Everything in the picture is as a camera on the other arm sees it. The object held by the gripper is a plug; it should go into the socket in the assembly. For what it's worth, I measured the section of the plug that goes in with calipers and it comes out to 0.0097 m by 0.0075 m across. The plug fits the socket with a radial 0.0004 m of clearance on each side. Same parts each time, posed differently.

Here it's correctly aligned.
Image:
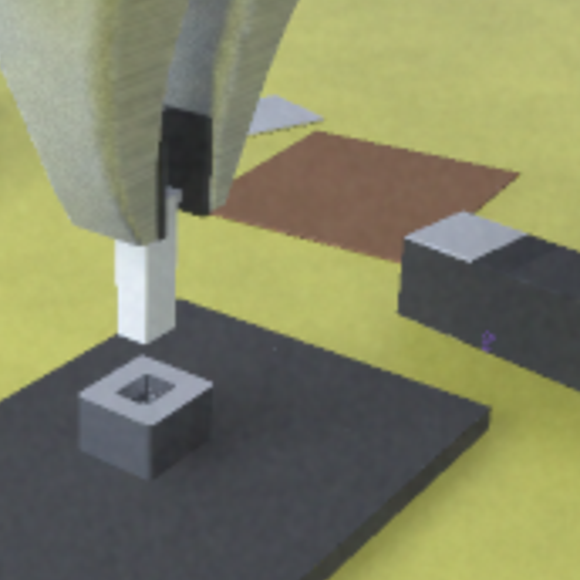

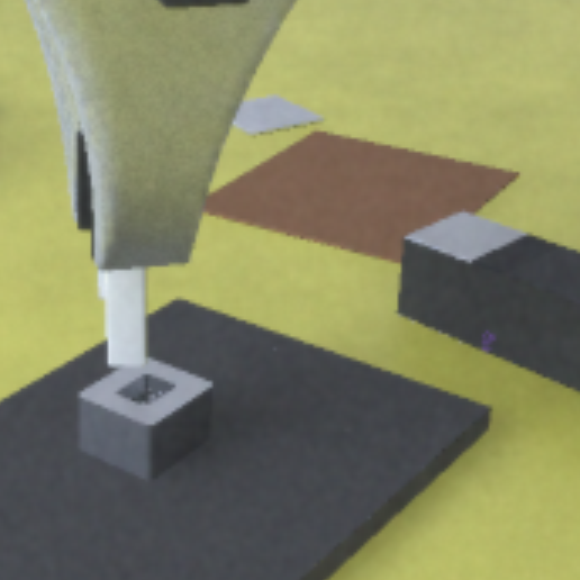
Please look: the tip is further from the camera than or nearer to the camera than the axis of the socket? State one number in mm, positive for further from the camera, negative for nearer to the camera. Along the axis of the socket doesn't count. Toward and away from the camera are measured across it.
-1.7
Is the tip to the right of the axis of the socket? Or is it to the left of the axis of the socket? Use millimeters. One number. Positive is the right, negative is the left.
-3.6
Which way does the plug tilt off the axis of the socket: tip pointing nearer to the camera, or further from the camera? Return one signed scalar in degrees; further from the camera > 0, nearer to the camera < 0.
1
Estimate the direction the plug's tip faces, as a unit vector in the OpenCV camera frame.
[0.03, 0.90, 0.43]

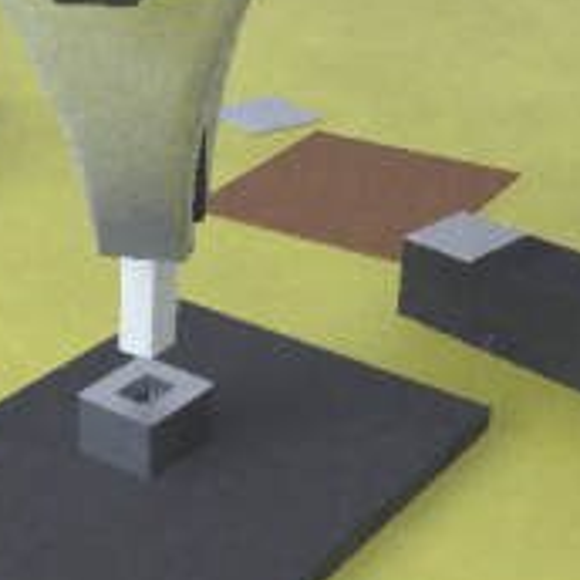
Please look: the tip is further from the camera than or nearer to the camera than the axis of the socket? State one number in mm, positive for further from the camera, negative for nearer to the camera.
2.0
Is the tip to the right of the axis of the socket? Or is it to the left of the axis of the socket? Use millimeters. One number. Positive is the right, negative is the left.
0.2
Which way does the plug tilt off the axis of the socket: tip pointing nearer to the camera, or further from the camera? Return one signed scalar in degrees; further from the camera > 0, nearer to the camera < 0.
-2
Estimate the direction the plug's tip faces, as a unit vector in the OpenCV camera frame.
[-0.01, 0.92, 0.39]

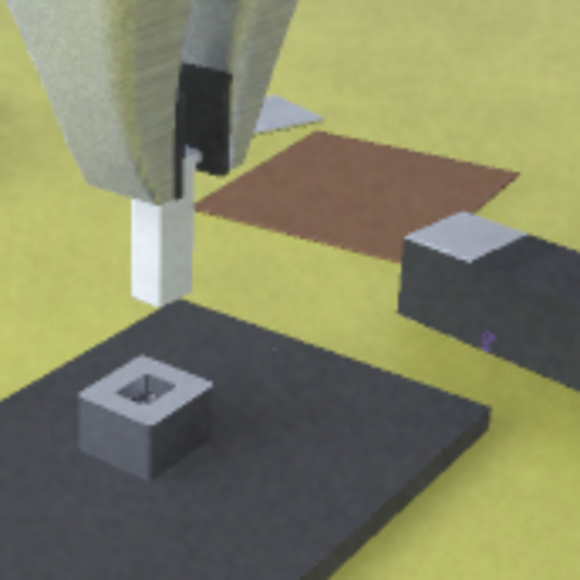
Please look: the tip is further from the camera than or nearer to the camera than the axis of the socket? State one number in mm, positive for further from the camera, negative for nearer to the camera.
-1.3
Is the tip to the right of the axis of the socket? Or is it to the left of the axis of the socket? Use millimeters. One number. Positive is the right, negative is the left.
3.0
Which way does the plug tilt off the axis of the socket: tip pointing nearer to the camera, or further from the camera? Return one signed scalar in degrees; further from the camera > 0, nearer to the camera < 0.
0
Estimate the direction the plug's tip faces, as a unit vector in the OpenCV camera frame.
[0.01, 0.91, 0.42]

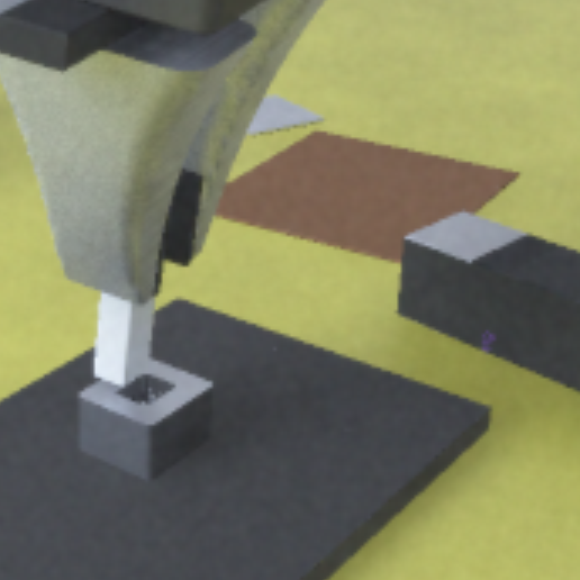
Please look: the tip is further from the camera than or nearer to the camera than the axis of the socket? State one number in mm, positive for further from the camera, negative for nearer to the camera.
4.6
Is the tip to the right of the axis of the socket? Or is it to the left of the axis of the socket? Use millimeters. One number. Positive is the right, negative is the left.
-5.1
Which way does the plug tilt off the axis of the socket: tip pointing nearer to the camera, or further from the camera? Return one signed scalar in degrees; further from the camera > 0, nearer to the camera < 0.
3
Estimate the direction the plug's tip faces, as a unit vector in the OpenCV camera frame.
[-0.07, 0.89, 0.46]

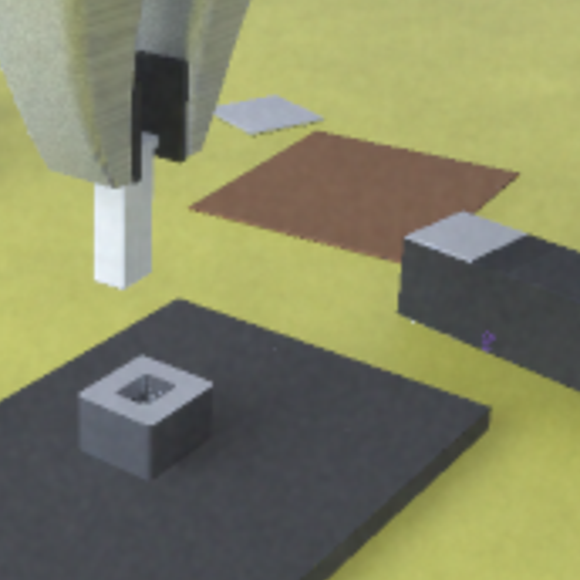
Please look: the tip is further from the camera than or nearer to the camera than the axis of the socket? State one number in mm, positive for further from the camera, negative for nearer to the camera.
5.9
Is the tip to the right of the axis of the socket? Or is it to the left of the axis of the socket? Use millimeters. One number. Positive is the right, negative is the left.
-4.6
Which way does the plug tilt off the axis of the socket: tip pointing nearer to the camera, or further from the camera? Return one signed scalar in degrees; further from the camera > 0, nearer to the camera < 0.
1
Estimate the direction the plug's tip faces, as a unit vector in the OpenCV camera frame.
[0.01, 0.90, 0.44]
